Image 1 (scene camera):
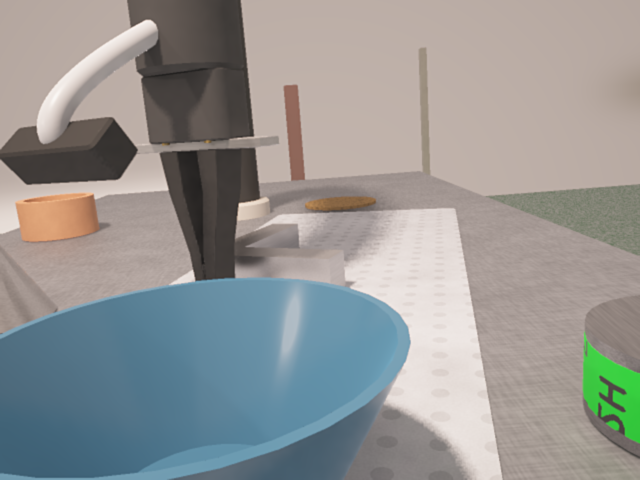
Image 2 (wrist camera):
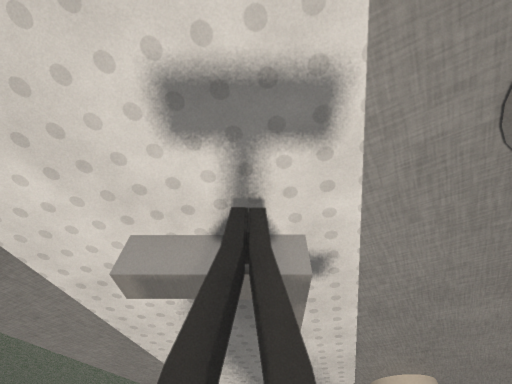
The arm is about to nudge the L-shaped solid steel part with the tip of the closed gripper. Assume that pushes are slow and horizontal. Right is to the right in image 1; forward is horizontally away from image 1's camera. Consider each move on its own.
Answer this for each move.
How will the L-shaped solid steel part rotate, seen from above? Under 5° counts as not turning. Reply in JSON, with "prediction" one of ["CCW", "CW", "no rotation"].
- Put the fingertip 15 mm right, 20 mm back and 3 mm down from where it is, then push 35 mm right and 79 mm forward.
{"prediction": "CCW"}
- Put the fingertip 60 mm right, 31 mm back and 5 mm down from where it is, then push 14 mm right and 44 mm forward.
{"prediction": "CCW"}
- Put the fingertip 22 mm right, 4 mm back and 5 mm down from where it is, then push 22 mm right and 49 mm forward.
{"prediction": "CCW"}
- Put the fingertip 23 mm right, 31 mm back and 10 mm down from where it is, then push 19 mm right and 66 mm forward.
{"prediction": "CCW"}
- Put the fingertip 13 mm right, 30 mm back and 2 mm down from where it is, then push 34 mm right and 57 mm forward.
{"prediction": "CCW"}
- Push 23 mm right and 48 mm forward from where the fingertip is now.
{"prediction": "no rotation"}
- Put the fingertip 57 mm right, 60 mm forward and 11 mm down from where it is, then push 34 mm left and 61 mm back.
{"prediction": "CW"}
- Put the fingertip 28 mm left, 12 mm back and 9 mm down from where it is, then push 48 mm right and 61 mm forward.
{"prediction": "no rotation"}
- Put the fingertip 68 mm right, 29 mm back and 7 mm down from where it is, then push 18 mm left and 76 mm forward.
{"prediction": "CCW"}
